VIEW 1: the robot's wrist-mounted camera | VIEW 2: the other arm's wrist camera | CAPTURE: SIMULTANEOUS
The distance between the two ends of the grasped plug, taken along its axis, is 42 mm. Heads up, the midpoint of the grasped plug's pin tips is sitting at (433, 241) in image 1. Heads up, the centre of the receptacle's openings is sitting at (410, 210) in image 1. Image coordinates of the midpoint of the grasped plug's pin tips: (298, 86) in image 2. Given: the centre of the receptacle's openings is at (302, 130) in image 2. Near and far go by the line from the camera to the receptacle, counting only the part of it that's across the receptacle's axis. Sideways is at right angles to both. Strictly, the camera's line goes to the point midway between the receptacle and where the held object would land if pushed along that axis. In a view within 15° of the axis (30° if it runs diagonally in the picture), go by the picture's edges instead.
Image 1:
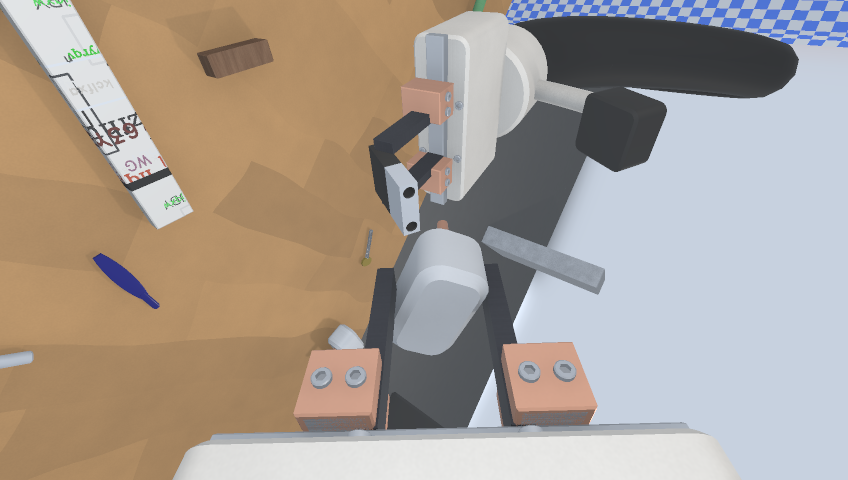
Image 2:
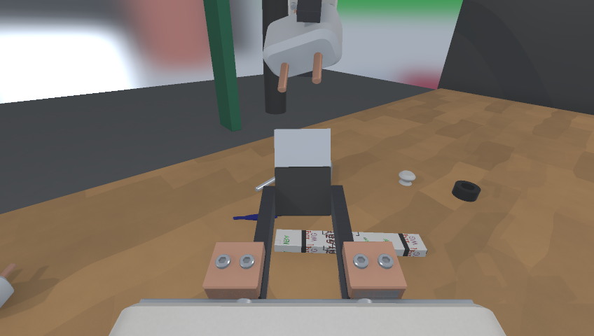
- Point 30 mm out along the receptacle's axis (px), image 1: (440, 251)
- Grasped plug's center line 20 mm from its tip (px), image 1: (434, 274)
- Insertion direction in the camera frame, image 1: [-0.42, -0.60, 0.69]
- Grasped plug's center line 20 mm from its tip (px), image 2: (301, 56)
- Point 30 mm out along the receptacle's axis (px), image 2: (301, 69)
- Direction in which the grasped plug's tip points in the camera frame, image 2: [-0.08, 0.92, -0.40]
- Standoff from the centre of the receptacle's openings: 22 mm
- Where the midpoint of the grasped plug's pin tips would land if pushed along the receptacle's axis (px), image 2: (299, 129)
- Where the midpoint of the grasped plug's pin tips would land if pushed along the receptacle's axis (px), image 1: (412, 212)
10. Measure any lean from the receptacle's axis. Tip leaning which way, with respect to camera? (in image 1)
Away from the camera.
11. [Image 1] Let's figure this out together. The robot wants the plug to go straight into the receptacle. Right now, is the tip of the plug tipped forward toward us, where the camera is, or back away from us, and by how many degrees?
Back away from us, 15.3 degrees.
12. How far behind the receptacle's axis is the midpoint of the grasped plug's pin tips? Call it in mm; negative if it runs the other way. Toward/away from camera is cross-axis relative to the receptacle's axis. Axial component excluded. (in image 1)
+2
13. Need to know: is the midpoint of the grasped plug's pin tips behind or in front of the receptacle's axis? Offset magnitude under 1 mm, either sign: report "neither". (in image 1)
Behind
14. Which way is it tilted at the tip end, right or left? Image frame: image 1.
right
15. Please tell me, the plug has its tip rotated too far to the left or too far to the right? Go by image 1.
Too far to the right.
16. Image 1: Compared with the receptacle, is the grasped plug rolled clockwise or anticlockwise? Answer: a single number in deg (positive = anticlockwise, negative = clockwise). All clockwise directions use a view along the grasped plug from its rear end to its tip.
-24.2
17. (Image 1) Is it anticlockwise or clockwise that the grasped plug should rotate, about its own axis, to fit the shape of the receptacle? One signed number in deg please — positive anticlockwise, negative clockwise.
+24.2
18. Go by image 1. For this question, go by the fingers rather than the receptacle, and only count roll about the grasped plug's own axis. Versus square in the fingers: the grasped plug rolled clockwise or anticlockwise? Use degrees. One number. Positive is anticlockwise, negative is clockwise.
-24.2
